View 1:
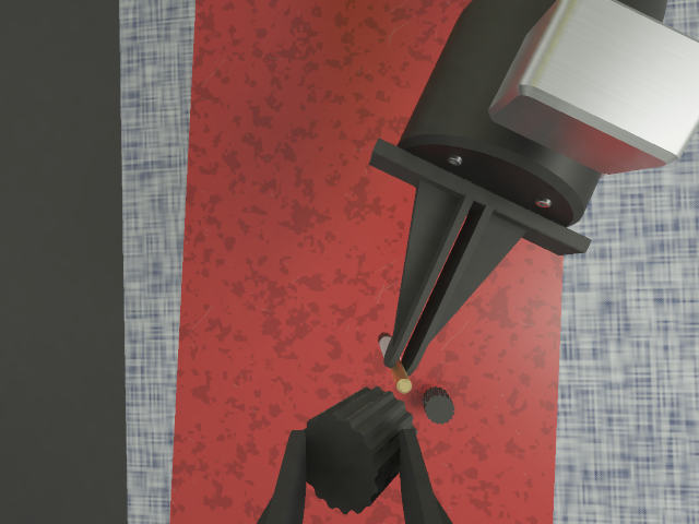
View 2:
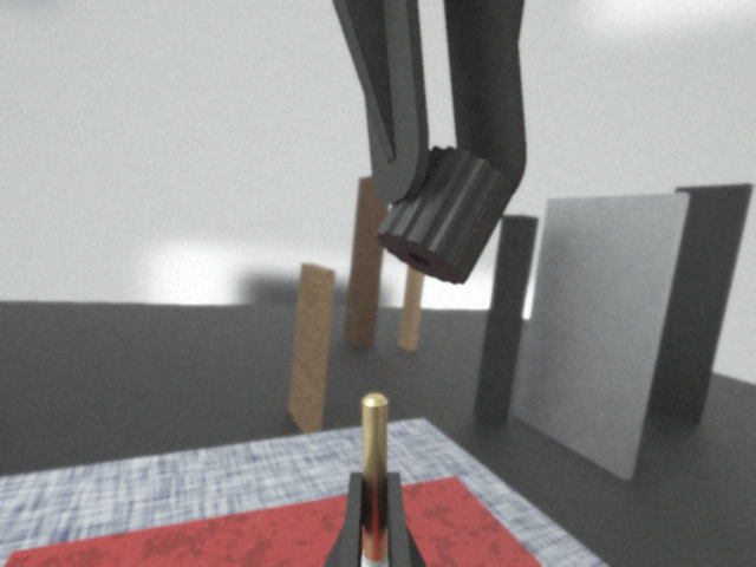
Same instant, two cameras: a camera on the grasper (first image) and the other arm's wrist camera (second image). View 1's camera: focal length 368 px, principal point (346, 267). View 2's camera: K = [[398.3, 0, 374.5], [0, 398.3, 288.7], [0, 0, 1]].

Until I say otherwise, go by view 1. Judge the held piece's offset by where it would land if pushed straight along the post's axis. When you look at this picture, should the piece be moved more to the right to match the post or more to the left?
right
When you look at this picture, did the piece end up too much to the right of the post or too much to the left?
left
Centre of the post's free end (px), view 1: (404, 387)
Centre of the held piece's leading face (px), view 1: (379, 426)
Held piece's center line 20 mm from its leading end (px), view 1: (335, 463)
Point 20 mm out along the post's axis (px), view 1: (415, 412)
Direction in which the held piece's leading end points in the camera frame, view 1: [0.55, -0.03, 0.83]
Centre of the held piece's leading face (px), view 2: (419, 259)
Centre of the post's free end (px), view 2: (375, 396)
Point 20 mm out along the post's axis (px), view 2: (375, 299)
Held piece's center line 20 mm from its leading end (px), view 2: (464, 179)
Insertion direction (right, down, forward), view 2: [0.00, 0.99, 0.13]
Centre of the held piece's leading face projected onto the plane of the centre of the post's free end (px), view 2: (417, 387)
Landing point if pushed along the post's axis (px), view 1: (373, 388)
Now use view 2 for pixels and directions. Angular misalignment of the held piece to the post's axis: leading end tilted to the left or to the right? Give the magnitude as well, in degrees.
Left, 28°
